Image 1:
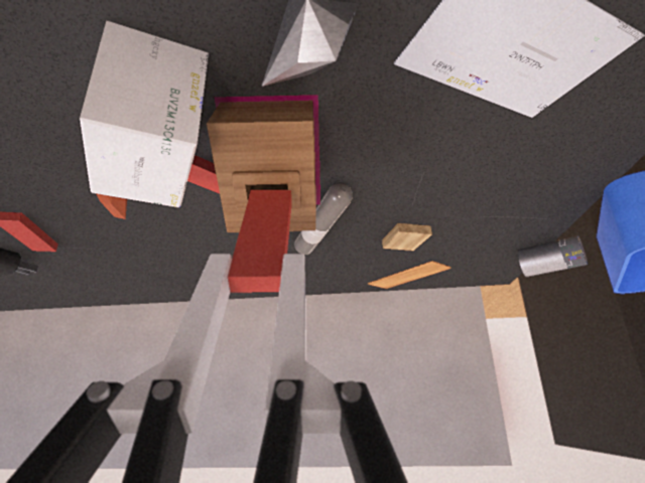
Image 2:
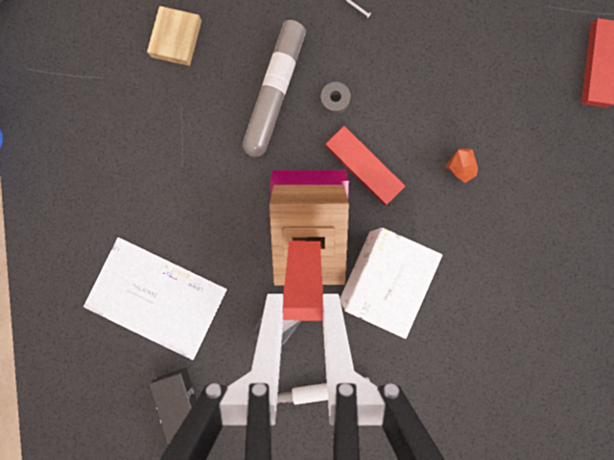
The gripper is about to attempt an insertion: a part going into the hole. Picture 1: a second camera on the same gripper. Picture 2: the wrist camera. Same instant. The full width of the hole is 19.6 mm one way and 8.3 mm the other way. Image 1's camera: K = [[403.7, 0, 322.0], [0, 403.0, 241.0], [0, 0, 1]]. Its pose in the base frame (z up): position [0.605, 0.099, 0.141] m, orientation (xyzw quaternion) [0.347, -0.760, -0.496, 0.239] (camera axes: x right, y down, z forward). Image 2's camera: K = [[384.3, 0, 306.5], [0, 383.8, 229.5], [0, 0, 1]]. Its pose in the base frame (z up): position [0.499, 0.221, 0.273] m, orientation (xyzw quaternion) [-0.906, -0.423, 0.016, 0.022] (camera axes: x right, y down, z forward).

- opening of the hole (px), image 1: (267, 192)
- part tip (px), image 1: (271, 196)
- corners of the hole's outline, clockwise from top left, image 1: (245, 184), (287, 183), (289, 199), (247, 200)
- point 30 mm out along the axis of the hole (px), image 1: (260, 228)
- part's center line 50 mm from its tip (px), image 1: (259, 265)
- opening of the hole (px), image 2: (308, 243)
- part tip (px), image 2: (304, 246)
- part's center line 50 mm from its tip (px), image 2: (303, 300)
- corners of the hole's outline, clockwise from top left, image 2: (291, 237), (325, 236), (325, 249), (292, 249)
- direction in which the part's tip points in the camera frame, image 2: [0.01, -0.47, 0.88]
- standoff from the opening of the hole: 4.0 mm
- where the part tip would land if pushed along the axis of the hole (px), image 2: (304, 242)
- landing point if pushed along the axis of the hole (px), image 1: (272, 192)
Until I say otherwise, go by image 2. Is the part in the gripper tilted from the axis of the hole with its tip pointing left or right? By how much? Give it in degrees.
0°
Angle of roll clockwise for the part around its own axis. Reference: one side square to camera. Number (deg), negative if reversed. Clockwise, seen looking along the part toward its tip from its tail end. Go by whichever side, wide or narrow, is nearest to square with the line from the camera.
-1
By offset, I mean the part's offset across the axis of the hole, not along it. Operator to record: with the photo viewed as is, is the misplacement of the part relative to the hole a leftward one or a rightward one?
Leftward
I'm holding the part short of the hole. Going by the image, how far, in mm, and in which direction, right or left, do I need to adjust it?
2.4 mm, right
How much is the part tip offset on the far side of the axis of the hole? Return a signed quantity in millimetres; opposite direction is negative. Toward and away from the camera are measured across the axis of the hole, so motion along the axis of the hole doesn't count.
-0.1
